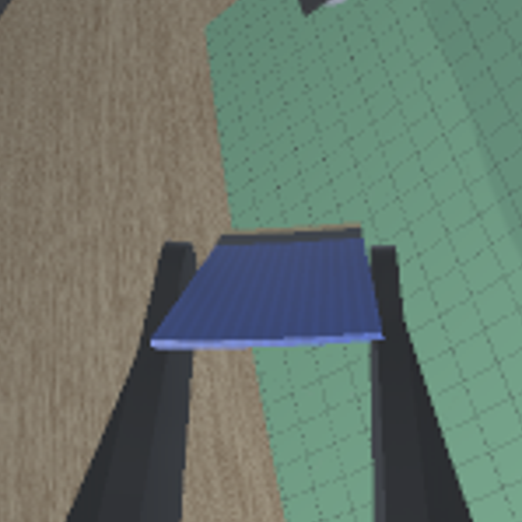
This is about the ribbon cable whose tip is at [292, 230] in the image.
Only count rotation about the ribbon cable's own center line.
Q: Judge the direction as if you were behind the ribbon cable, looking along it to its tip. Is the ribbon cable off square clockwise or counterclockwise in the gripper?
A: counterclockwise
